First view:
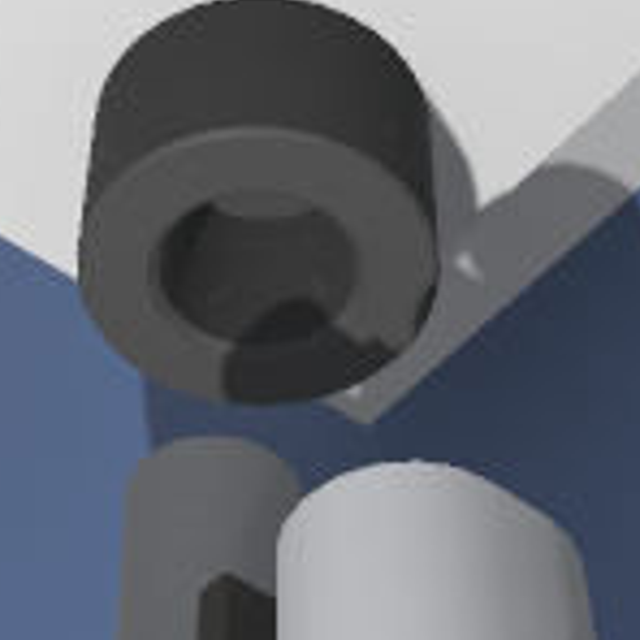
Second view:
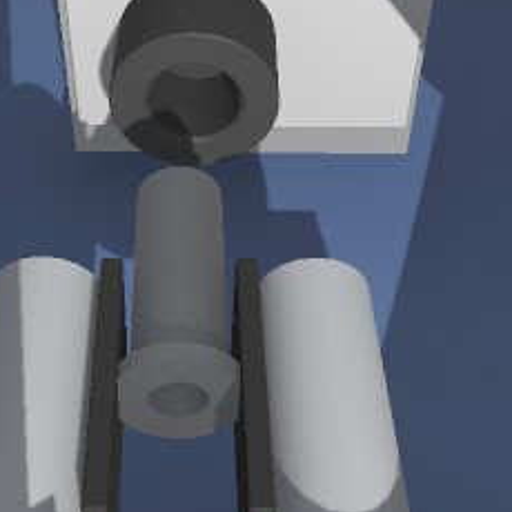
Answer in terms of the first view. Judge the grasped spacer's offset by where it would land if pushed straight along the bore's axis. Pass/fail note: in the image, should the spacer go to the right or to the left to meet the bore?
To the right
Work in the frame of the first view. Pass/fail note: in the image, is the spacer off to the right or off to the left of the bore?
Off to the left
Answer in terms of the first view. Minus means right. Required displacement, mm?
-2 mm
